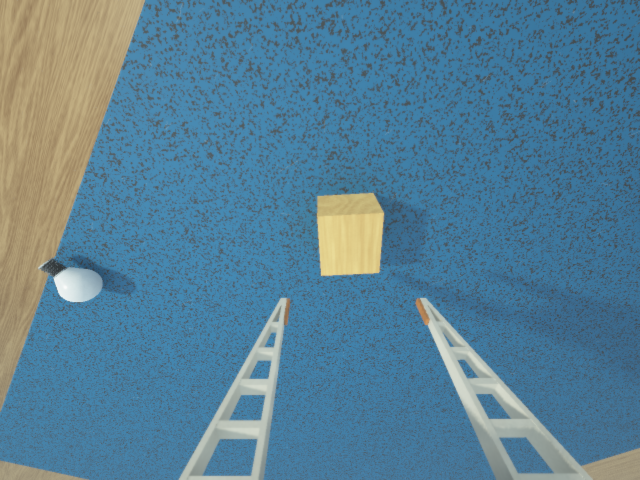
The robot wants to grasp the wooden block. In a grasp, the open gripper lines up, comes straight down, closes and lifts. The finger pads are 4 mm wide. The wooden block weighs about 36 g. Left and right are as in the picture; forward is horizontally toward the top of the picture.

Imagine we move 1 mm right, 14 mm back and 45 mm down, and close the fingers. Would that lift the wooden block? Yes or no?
No
